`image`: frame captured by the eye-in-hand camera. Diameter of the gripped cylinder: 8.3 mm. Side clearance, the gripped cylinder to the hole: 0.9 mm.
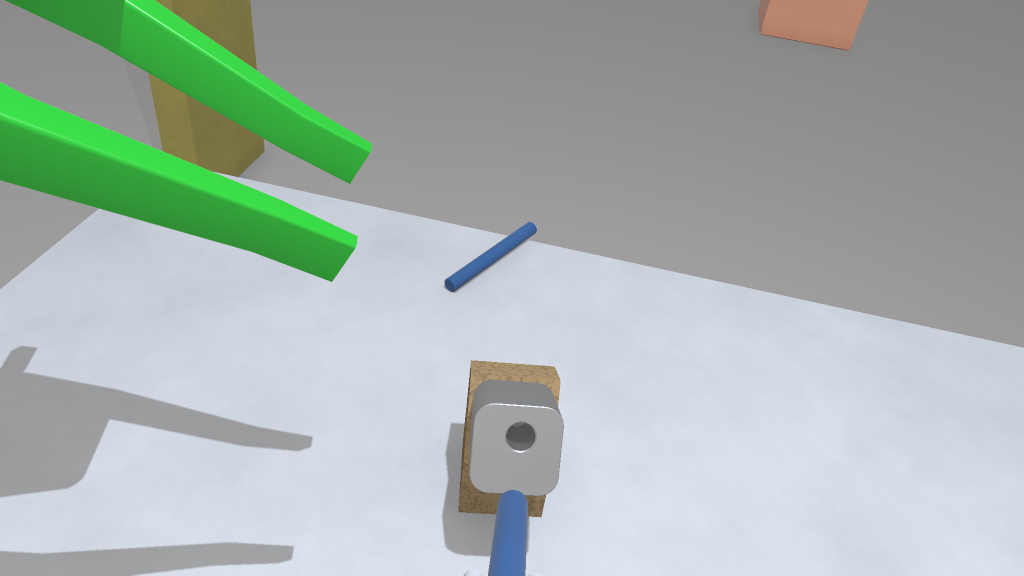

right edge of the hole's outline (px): (535, 434)
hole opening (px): (520, 437)
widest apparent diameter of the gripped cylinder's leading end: 26 px
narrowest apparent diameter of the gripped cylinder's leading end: 25 px
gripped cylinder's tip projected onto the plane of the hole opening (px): (504, 437)
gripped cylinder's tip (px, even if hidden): (512, 503)
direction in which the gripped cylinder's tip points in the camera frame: [0.02, -0.11, 0.99]
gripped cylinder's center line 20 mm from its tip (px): (510, 534)
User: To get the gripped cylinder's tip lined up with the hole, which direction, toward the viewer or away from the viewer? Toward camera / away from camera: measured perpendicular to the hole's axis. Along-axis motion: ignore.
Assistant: away
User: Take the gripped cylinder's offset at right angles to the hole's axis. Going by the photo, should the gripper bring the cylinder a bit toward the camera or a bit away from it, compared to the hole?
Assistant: A bit away from the camera, 1.0 mm.
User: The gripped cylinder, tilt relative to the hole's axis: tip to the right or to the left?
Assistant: right
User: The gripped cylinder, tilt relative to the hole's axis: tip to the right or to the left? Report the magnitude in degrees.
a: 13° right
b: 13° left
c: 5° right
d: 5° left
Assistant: c
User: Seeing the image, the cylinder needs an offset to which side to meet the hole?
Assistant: The right
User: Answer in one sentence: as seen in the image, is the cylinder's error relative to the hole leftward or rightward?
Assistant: Its error is leftward.
